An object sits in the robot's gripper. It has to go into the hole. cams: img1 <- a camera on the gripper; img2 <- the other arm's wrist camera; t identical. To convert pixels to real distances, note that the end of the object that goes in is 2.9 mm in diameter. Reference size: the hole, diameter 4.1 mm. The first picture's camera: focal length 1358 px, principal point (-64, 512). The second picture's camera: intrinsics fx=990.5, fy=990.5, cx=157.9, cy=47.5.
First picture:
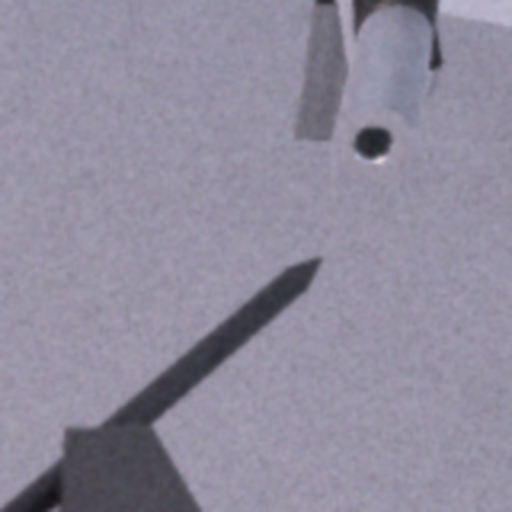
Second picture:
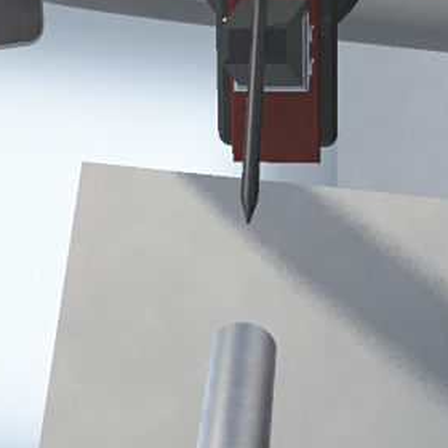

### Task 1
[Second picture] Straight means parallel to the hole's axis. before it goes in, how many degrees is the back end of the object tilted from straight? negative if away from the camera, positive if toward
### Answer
+23.6°

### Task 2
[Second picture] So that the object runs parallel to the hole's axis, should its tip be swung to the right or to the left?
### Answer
Left

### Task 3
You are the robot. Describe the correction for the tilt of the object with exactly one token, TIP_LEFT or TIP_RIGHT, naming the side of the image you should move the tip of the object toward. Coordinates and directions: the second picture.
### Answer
TIP_LEFT

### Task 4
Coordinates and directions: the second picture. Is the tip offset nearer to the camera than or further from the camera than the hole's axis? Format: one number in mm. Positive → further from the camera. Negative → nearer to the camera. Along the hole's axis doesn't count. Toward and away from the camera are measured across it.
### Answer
-2

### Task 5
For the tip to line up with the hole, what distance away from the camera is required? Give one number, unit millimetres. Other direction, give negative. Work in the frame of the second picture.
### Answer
2
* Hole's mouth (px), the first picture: (373, 144)
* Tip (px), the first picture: (320, 258)
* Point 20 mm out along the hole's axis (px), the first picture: (351, 248)
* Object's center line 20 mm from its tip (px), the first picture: (203, 359)
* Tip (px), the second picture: (248, 223)
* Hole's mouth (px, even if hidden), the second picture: (244, 347)
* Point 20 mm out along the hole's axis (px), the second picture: (254, 254)
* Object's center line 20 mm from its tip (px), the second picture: (254, 119)
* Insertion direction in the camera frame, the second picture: [-0.15, 0.45, -0.88]
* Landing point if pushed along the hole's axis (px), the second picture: (234, 331)
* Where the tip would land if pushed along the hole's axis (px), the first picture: (350, 130)

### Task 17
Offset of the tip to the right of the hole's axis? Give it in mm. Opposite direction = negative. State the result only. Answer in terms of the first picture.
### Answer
-3
